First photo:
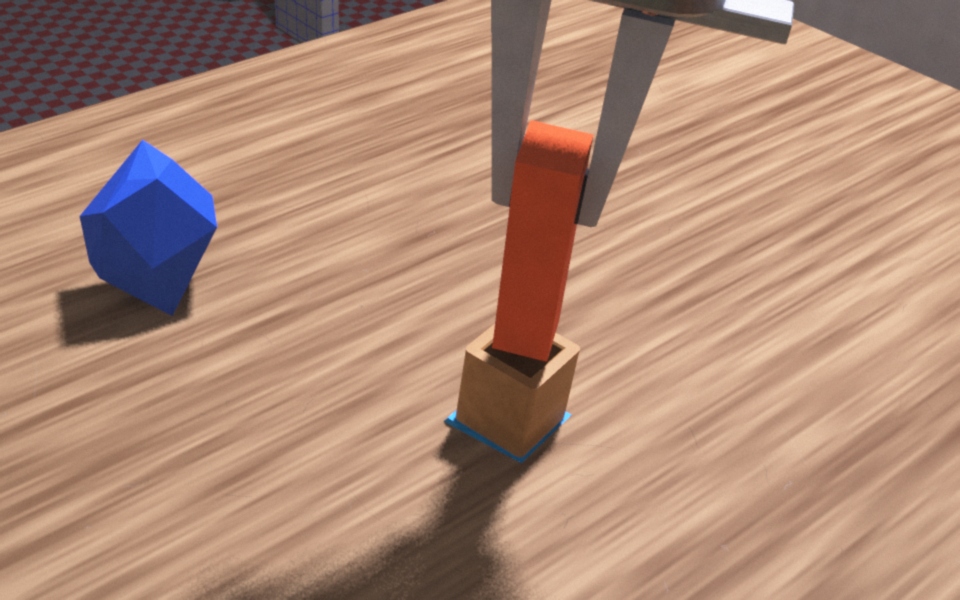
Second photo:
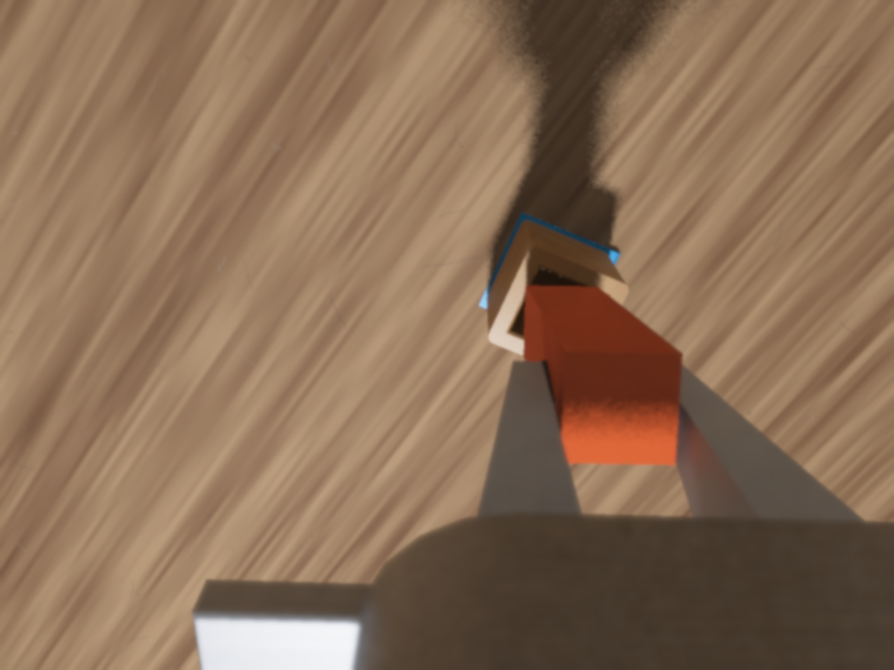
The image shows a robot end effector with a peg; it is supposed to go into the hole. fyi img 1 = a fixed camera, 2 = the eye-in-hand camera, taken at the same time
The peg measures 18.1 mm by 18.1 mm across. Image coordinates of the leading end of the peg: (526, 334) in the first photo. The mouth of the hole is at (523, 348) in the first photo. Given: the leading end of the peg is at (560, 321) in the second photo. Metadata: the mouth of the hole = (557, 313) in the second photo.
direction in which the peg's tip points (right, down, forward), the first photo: [-0.07, 0.66, 0.75]
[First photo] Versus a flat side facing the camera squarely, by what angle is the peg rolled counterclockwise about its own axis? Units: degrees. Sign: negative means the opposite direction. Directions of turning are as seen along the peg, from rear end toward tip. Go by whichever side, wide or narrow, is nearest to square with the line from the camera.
-6.7
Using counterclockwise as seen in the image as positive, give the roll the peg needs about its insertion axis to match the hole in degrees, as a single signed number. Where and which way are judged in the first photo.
-22.2
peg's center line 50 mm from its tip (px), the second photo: (591, 366)
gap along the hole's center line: 6.3 mm
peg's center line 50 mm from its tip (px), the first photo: (542, 224)
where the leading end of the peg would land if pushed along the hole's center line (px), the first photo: (523, 348)
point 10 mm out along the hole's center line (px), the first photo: (527, 325)
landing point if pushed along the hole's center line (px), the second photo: (557, 313)
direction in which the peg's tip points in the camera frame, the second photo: [0.02, -0.19, 0.98]
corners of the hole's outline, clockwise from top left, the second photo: (540, 267), (607, 295), (574, 358), (509, 331)
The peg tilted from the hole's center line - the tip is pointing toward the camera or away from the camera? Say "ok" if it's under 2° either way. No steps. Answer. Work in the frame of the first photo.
away
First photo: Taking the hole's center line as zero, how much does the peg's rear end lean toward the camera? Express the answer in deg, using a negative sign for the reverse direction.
9.4
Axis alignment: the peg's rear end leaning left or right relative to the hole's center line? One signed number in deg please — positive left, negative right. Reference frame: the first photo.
1.3
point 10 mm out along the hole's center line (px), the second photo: (561, 327)
